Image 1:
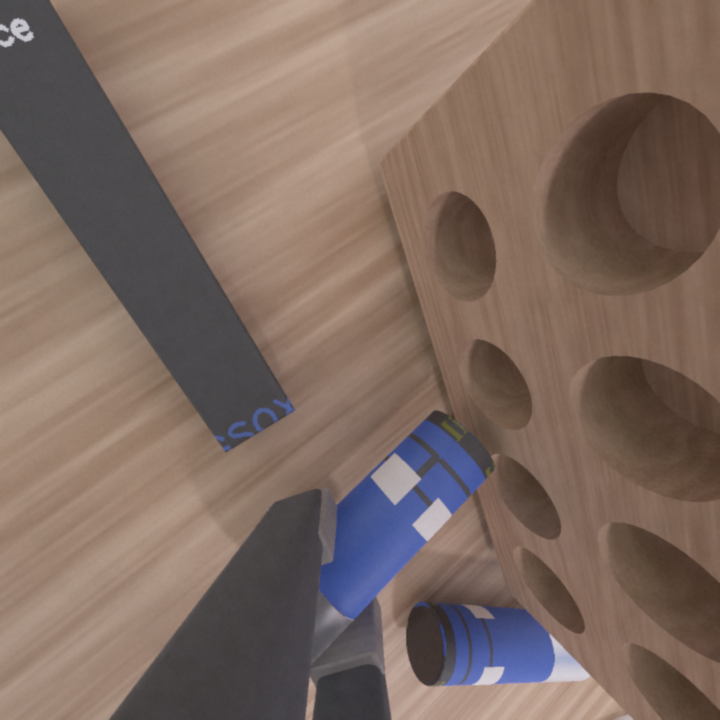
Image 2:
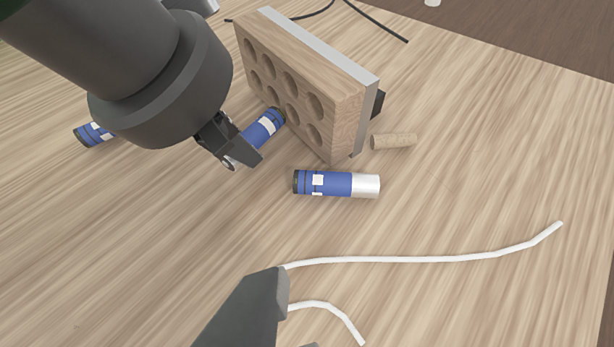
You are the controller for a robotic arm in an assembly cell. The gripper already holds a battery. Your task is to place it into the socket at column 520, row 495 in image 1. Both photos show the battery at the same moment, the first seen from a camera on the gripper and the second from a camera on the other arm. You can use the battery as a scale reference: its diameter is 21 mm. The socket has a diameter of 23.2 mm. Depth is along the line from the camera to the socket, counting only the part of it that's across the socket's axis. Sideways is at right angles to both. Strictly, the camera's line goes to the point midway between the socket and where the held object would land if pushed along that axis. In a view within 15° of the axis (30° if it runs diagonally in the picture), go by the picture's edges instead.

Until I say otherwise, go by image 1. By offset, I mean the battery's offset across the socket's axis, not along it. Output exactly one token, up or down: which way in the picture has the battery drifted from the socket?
up
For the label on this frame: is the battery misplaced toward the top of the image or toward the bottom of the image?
Top
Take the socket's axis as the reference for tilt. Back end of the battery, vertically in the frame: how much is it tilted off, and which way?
14°, down
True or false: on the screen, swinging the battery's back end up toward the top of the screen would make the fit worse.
False
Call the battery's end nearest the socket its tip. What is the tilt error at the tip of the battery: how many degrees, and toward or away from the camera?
12° toward the camera
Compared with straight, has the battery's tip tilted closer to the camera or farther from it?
Closer to the camera.
